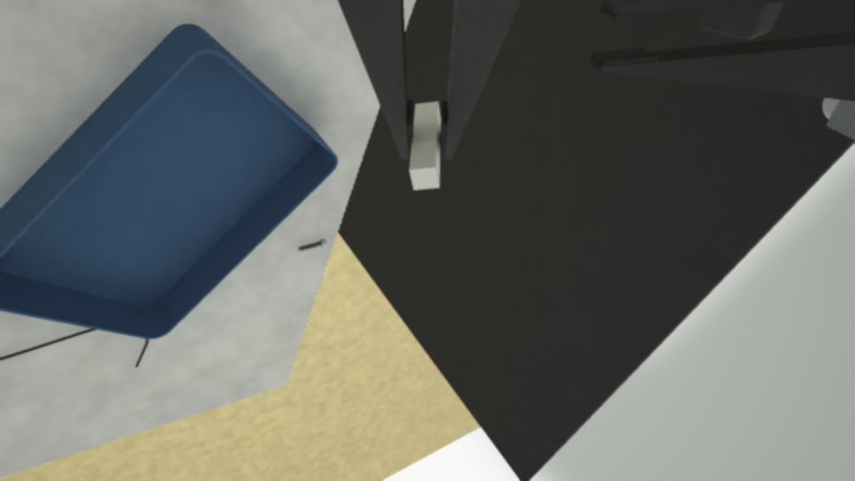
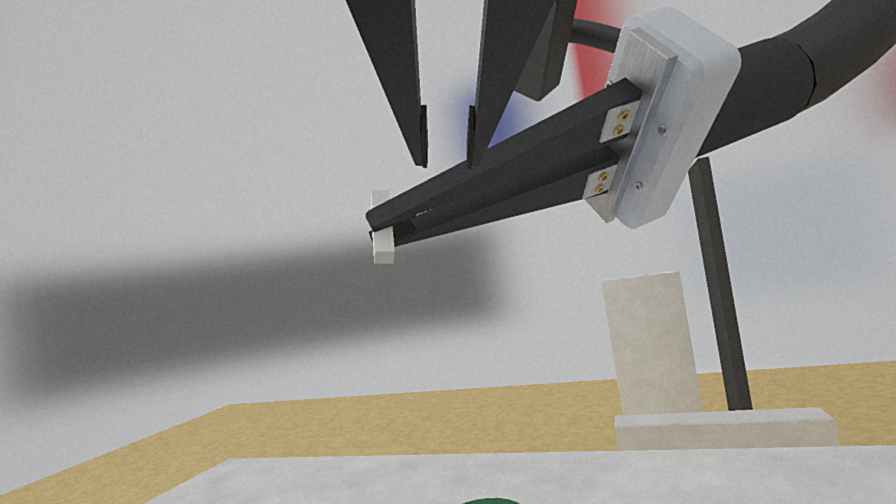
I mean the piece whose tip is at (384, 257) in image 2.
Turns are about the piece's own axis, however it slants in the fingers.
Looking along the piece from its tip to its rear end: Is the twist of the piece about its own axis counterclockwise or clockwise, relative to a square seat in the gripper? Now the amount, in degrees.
Clockwise, 9°
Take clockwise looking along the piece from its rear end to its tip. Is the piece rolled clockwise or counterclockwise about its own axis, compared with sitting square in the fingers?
Counterclockwise
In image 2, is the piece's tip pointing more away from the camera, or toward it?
Toward
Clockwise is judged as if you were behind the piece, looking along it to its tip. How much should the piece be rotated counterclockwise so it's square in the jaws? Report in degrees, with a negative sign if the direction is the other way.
-9
